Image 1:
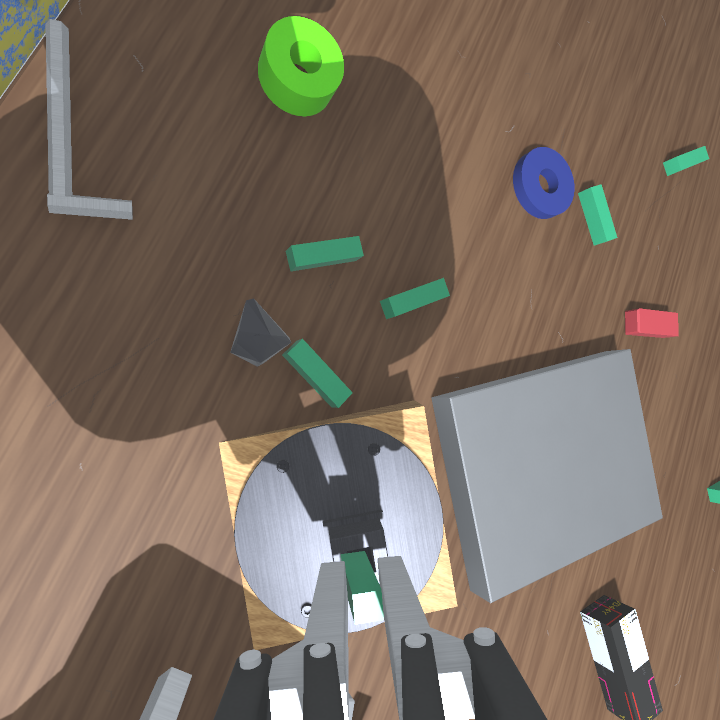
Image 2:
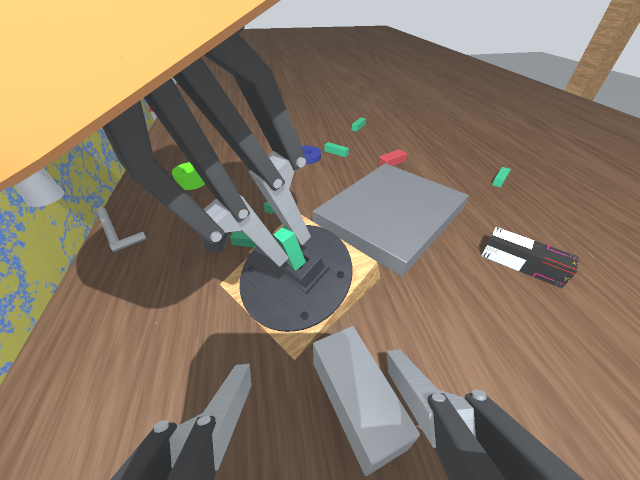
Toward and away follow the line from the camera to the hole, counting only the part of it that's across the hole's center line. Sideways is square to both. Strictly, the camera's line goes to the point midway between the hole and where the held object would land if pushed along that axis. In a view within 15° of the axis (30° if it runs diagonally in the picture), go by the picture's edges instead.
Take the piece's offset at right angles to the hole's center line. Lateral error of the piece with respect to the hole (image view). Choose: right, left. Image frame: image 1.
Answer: Left

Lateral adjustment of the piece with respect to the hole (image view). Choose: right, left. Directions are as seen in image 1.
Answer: Right

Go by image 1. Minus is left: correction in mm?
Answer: 3.0 mm

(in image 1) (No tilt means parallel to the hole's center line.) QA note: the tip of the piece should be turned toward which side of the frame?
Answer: Right

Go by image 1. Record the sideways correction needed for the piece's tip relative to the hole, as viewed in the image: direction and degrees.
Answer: Right, 3.7°

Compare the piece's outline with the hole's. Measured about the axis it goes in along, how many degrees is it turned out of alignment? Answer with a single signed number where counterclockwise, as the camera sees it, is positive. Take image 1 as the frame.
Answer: -4.9 degrees

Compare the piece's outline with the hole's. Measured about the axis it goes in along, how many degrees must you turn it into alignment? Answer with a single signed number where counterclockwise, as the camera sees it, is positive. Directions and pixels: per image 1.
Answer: +4.9 degrees
